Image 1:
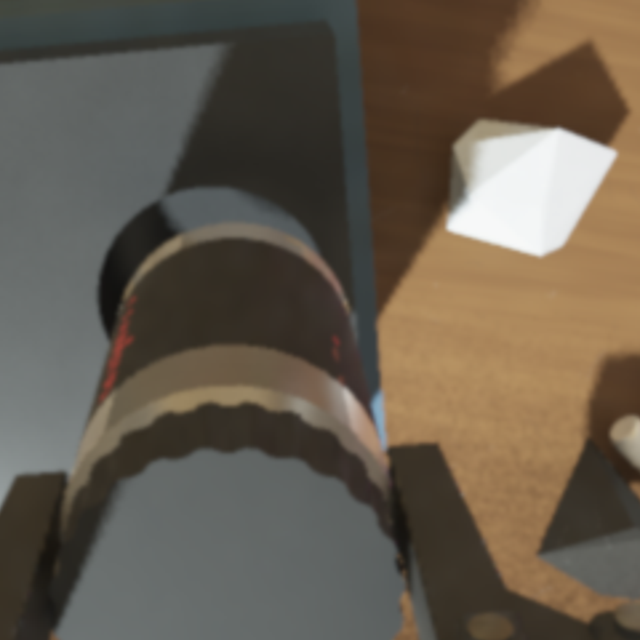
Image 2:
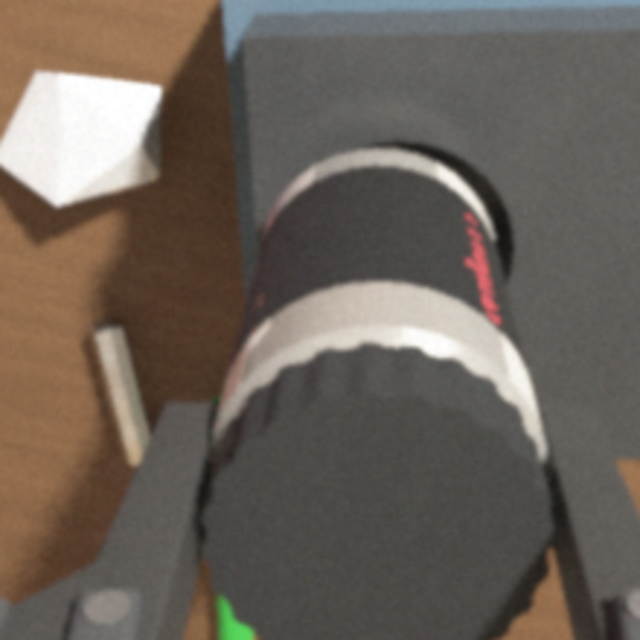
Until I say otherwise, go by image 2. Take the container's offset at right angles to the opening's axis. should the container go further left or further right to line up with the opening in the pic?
further right
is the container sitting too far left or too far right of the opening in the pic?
too far left
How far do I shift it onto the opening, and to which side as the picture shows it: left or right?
4.1 mm to the right
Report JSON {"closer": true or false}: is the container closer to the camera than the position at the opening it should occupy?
{"closer": true}
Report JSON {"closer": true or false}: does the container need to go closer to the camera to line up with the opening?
{"closer": false}
